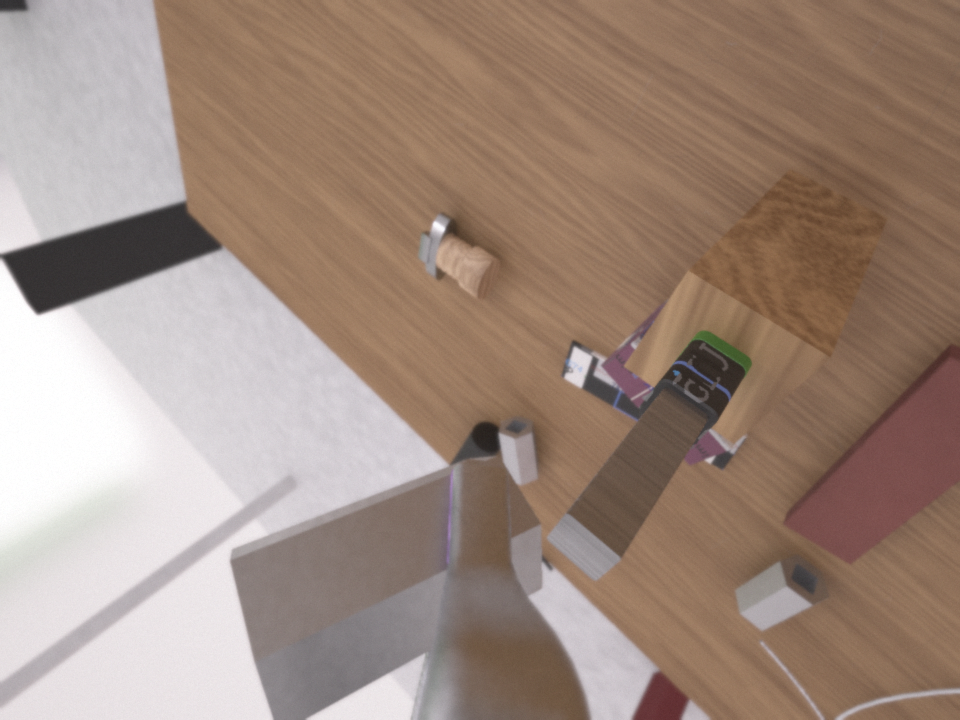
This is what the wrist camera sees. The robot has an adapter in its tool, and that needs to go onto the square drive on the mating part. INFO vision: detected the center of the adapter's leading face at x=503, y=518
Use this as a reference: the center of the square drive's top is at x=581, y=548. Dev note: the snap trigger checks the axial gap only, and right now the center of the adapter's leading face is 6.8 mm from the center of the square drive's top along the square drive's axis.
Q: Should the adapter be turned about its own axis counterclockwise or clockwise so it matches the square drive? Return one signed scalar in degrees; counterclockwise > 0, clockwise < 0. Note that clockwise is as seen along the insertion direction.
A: -1
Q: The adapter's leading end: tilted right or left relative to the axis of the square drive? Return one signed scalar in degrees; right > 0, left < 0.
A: 21
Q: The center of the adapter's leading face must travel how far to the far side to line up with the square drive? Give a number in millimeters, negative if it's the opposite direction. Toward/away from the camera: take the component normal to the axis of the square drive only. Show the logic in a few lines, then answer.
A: Leading end at x=503, y=518, square drive at x=581, y=548
Gap along the axis ≈ 6.8 mm
Pushed straight on, it lands at x=523, y=496
Its miss has a component of 0.9 px to the near side
Scale that way ≈ 2.66 px/mm
Offset = 0.9 / 2.66 = 0.3 mm
Answer: 0.3
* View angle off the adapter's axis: 66°
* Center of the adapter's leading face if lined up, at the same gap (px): x=563, y=573
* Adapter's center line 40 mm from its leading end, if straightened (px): x=346, y=695
